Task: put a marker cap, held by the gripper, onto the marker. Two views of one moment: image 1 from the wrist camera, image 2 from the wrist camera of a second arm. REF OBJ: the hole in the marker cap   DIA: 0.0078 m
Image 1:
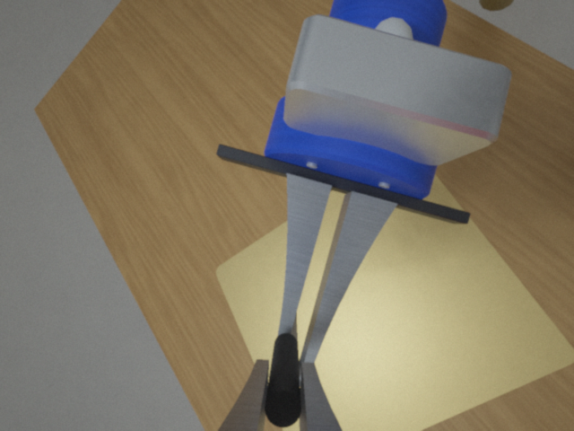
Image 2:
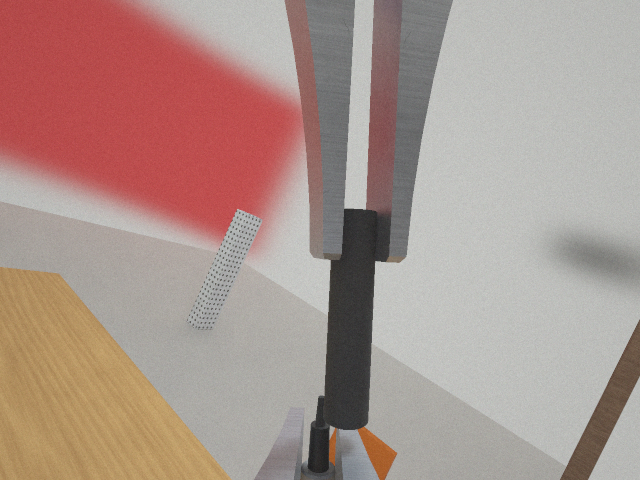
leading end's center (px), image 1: (286, 344)
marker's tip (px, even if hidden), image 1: (289, 381)
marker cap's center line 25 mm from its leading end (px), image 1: (284, 368)
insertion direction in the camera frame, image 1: [0.02, 0.03, 1.00]
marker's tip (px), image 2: (321, 396)
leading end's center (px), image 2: (345, 419)
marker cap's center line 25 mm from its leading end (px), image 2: (350, 318)
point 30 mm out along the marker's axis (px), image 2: (326, 295)
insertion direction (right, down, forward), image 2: [-0.05, 1.00, -0.03]
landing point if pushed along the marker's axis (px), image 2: (345, 425)
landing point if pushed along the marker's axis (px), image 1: (286, 343)

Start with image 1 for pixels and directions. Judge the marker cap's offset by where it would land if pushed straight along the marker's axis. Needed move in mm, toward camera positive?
-18 mm

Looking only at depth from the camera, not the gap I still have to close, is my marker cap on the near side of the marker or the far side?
It's on the near side.

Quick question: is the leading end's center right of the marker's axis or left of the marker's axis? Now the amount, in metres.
left, 0.002 m
